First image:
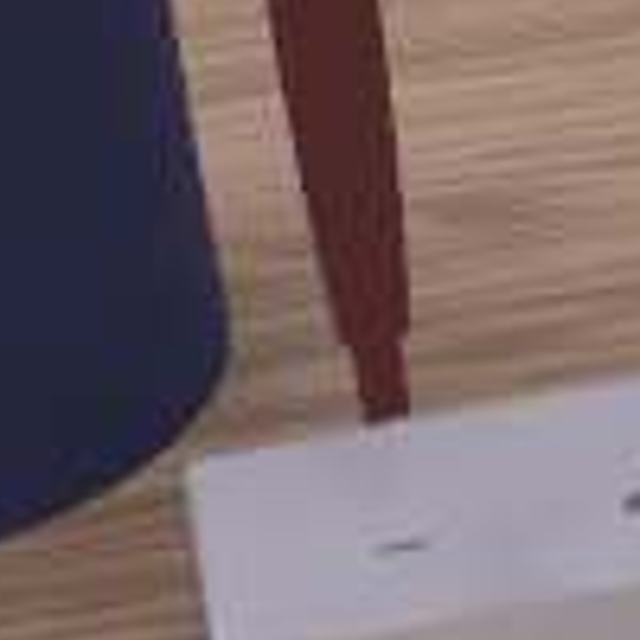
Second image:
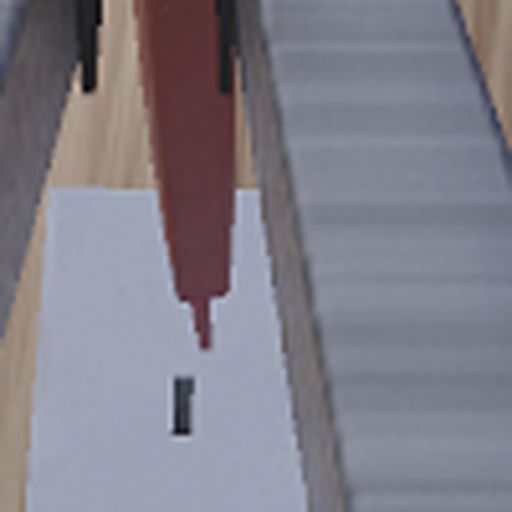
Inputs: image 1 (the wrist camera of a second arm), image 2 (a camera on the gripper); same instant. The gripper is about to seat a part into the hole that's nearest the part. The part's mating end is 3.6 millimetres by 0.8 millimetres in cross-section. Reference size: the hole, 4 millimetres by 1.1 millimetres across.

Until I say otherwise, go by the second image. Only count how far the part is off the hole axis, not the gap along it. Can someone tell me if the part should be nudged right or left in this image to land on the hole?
It should be nudged left.
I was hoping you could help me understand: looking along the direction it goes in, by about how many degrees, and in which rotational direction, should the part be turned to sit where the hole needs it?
12.1° clockwise
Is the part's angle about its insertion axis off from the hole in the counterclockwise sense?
Yes.
